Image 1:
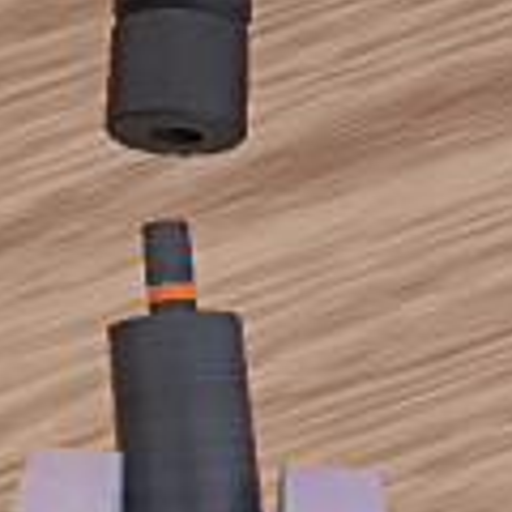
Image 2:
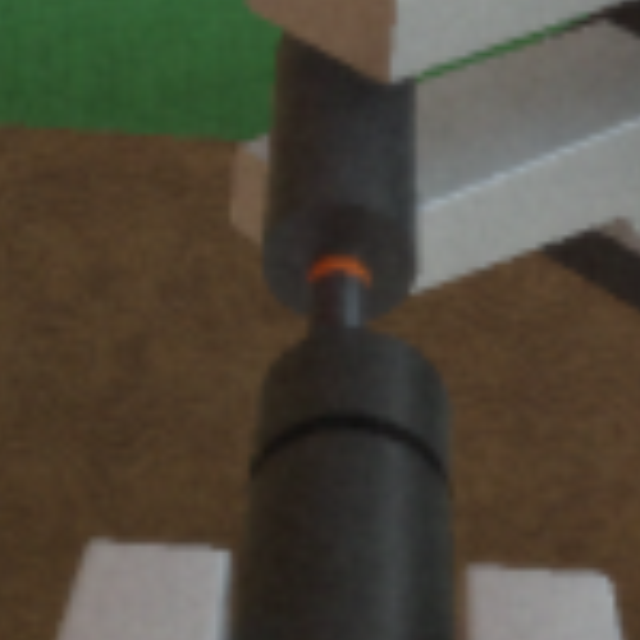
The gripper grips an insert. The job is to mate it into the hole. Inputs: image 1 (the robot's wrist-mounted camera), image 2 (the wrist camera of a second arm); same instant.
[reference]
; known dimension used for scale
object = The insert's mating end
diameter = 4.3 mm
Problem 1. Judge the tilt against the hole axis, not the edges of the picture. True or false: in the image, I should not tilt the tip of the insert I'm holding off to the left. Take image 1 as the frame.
True

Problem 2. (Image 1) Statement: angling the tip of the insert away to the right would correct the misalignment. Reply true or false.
true

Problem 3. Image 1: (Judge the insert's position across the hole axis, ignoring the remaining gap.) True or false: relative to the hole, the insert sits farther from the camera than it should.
True

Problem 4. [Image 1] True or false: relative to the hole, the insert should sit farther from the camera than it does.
False
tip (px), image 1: [164, 224]
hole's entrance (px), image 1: [175, 136]
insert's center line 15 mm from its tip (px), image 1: [181, 396]
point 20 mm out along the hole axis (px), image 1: [163, 360]
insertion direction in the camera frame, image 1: [0.06, -0.93, 0.37]
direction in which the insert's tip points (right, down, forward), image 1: [-0.08, -0.93, 0.35]
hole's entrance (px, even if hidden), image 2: [353, 406]
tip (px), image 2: [337, 345]
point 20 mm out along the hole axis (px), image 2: [361, 250]
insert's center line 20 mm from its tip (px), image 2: [342, 171]
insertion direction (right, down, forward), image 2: [-0.07, 0.39, -0.92]
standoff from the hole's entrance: 7.8 mm
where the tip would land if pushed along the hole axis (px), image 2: [333, 411]
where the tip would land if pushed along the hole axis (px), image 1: [169, 140]
